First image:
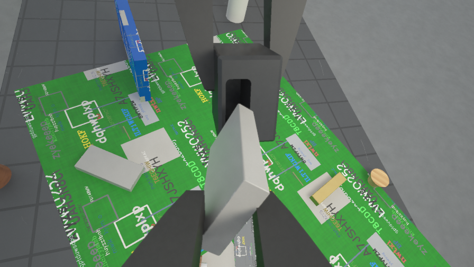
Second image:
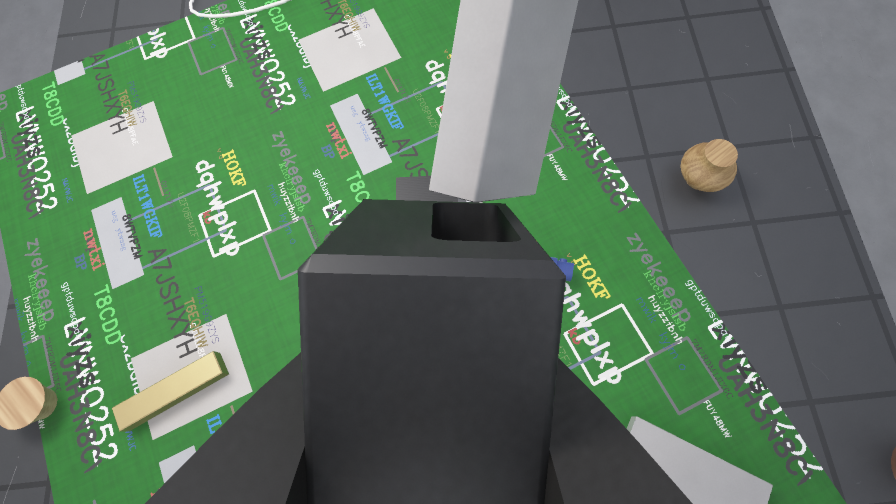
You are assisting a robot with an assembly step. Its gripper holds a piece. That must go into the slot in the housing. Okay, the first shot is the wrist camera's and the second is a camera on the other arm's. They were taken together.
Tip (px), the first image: (231, 130)
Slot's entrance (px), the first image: (237, 110)
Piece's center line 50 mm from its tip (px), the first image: (230, 176)
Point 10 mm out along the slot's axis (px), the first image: (240, 117)
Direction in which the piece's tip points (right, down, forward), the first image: [-0.02, -0.43, 0.90]
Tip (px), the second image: (487, 193)
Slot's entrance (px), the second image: (469, 218)
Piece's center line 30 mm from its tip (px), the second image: (516, 51)
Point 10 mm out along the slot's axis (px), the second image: (472, 168)
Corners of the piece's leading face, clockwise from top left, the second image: (427, 190), (497, 185), (536, 194), (475, 203)
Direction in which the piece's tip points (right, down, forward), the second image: [-0.17, 0.95, 0.25]
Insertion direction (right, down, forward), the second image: [-0.03, 0.97, 0.25]
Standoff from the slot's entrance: 3.8 mm
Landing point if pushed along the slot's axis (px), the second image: (487, 209)
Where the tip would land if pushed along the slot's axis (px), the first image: (230, 128)
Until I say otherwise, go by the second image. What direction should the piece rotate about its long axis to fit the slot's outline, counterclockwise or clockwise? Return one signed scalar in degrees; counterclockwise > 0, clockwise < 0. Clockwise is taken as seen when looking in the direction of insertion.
29.9
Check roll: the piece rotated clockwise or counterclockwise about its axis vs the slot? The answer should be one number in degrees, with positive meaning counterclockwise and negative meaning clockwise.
-29.9
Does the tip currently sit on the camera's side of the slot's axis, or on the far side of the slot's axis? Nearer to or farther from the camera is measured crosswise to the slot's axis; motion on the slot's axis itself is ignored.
Far side
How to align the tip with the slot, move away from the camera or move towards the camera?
Towards
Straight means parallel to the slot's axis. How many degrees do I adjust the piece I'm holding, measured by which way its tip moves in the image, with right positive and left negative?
8.1°
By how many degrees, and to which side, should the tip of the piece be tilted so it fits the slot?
8.1° to the right
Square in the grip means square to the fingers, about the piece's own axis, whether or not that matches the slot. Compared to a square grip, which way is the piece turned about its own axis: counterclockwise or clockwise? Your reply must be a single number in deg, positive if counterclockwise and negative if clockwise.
-29.9
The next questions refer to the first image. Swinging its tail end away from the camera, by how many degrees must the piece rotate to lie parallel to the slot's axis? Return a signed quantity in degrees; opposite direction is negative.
3.3
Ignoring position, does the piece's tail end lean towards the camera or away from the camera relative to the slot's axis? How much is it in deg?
Towards, 3.3°
